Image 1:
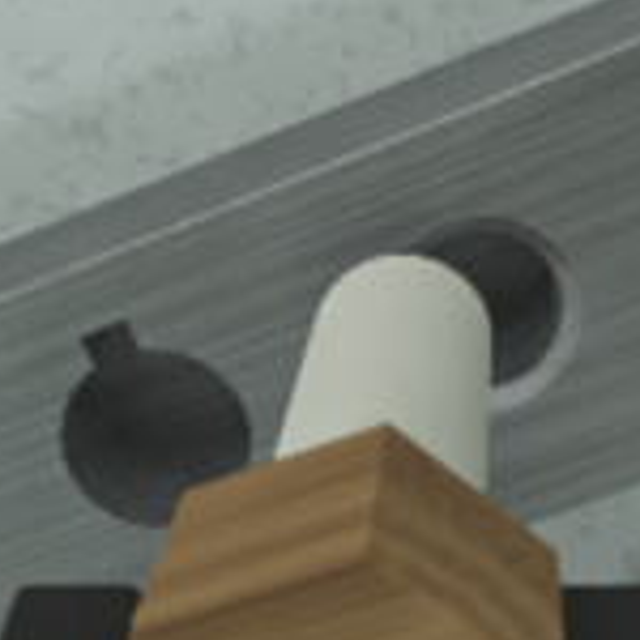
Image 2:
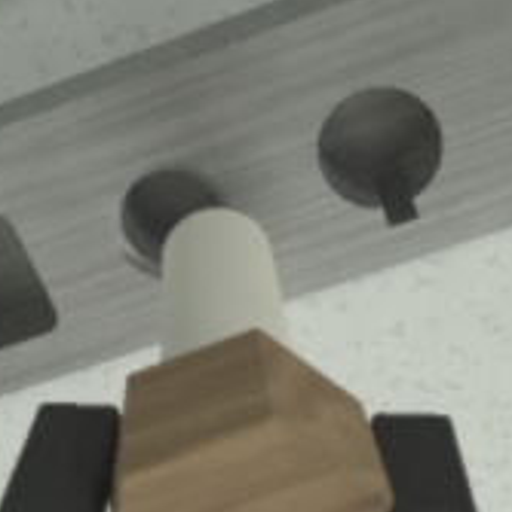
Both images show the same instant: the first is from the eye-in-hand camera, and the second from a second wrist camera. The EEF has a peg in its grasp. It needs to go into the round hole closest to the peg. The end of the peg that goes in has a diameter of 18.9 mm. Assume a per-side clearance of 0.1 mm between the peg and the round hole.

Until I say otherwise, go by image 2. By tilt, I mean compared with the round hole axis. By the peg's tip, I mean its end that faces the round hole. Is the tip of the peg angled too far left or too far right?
Too far left

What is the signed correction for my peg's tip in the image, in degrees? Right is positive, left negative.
5°

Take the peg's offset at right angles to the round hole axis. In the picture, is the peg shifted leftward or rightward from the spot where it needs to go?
It's shifted rightward.

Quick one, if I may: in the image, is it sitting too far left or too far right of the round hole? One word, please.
right

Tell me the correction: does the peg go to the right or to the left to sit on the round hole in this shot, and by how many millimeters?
To the left, 9 millimeters
